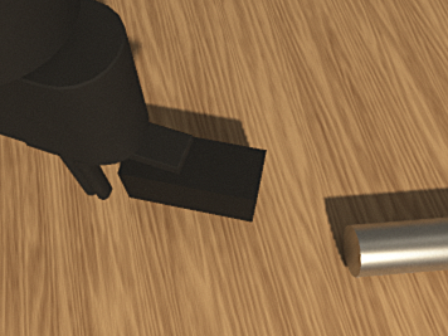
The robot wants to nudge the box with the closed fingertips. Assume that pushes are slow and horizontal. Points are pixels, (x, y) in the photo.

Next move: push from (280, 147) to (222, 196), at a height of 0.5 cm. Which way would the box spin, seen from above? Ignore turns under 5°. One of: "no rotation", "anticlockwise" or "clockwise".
clockwise
